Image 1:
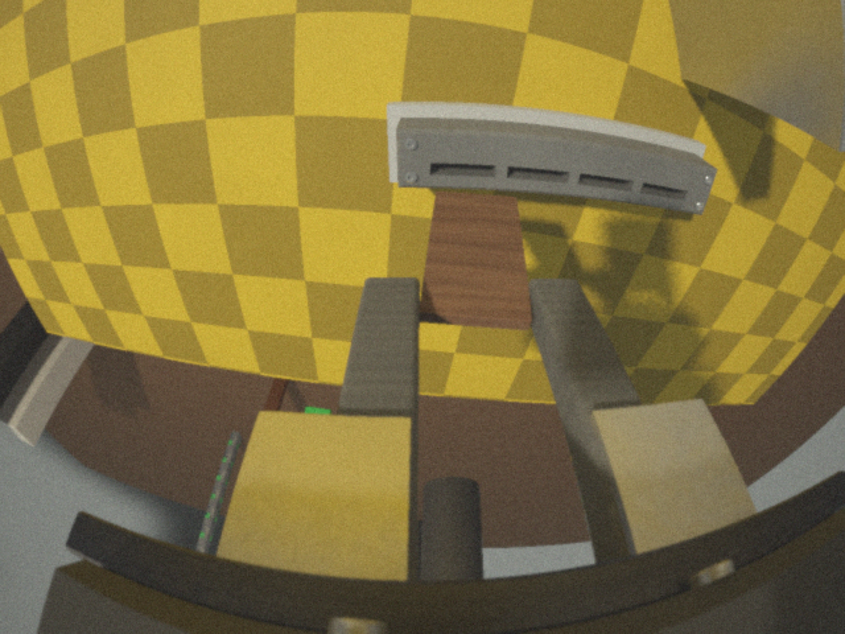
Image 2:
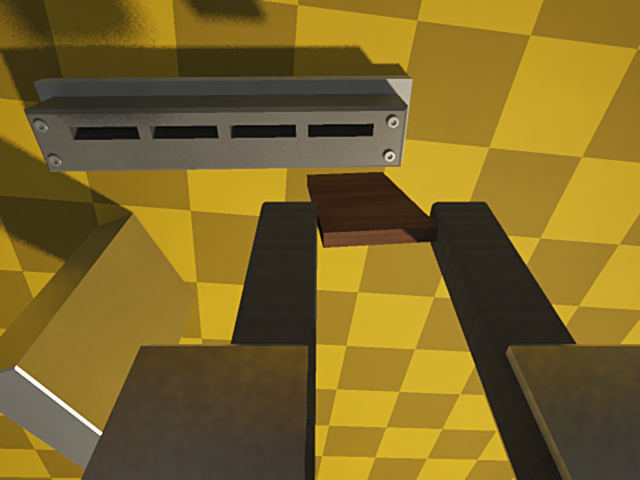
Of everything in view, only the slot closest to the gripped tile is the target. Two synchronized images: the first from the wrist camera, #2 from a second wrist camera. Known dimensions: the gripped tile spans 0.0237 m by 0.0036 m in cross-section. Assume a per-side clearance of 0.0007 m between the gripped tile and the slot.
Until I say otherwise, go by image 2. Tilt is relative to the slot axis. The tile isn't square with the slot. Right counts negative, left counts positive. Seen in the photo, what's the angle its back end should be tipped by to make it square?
6°
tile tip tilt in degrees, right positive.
-6
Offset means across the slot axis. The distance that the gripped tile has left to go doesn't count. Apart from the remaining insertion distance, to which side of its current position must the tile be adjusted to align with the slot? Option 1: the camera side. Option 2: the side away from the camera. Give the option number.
1
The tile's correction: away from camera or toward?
Toward the camera.
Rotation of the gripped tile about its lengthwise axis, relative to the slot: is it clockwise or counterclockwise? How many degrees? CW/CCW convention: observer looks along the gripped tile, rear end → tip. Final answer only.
0 degrees
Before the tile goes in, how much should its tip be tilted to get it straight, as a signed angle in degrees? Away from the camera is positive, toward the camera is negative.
-8°
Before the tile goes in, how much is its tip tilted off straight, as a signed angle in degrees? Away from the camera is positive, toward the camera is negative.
+8°
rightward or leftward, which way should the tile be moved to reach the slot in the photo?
rightward
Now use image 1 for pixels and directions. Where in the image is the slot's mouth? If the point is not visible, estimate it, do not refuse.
(463, 169)
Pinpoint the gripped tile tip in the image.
(475, 198)
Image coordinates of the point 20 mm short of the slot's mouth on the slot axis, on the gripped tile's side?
(466, 190)
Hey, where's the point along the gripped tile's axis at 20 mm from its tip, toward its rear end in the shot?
(475, 241)
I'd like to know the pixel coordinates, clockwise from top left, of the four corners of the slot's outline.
(430, 163), (496, 165), (495, 177), (430, 175)
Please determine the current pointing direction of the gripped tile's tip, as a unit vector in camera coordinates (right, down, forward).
[0.10, -0.78, 0.61]
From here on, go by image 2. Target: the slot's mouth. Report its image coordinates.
(340, 130)
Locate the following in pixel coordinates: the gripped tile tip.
(344, 178)
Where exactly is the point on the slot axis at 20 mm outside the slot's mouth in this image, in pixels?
(345, 148)
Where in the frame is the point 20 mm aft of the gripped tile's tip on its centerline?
(357, 198)
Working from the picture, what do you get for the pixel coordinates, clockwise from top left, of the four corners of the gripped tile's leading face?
(306, 174), (382, 171), (381, 182), (306, 185)
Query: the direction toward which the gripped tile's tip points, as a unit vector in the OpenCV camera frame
[-0.10, -0.41, 0.91]
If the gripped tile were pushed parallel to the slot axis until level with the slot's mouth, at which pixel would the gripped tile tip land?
(336, 140)
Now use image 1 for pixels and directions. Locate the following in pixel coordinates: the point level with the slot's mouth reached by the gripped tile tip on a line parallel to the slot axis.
(467, 160)
